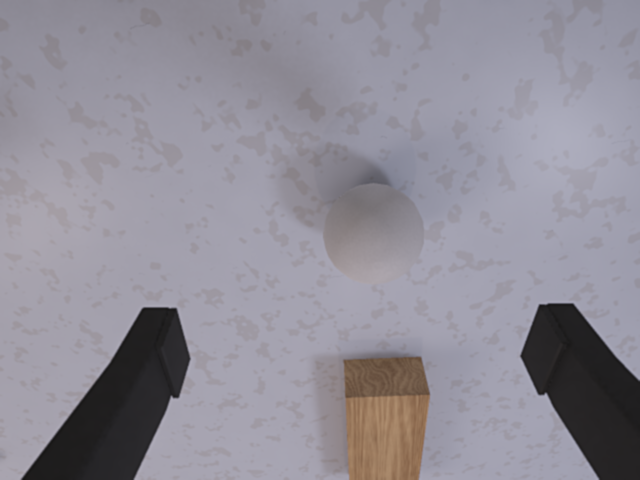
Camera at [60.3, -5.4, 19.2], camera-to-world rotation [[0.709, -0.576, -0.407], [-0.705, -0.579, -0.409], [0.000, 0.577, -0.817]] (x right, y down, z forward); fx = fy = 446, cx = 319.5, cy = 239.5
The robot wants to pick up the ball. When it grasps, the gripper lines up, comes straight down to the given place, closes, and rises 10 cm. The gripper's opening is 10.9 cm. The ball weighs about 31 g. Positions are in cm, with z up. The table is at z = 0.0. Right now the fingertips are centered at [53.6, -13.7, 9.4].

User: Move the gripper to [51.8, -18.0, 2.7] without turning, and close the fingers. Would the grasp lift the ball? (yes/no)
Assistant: no

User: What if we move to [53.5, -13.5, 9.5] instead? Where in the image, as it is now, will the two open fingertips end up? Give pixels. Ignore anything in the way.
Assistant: [176, 336] and [524, 333]

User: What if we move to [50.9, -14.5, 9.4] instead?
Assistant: [157, 383] and [468, 380]

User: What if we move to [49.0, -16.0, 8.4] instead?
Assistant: [170, 401] and [443, 399]

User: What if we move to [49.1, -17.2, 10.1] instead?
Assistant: [187, 454] and [475, 452]

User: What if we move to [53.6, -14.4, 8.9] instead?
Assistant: [206, 334] and [534, 331]

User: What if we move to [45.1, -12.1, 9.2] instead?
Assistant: [21, 418] and [304, 416]
